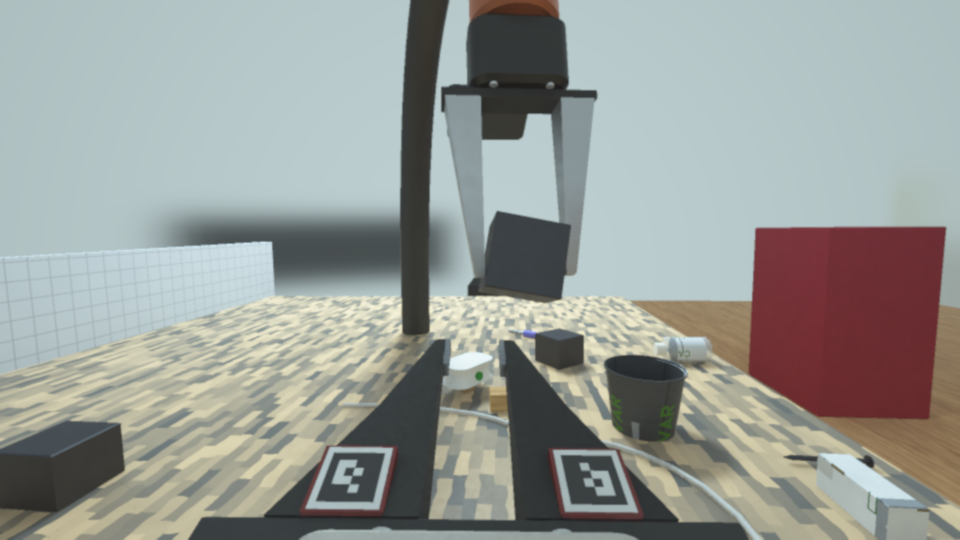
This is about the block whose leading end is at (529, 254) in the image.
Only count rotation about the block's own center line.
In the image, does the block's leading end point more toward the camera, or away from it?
Toward

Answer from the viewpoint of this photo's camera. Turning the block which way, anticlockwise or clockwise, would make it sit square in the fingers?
Anticlockwise

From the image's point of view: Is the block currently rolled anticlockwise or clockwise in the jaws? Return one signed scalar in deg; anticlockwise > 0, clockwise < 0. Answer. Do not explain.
-12

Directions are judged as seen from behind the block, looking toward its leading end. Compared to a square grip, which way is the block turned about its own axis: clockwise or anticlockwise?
Anticlockwise
